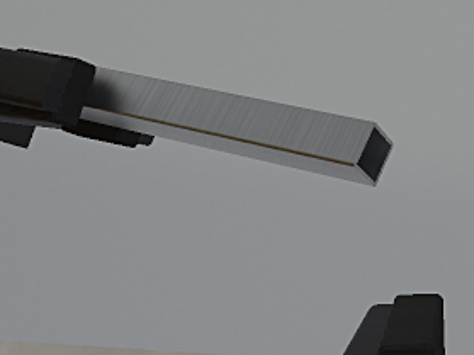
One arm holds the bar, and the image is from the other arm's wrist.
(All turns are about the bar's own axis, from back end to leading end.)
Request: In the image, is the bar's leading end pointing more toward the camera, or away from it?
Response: toward

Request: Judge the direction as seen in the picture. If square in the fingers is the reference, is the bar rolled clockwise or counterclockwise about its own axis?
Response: clockwise
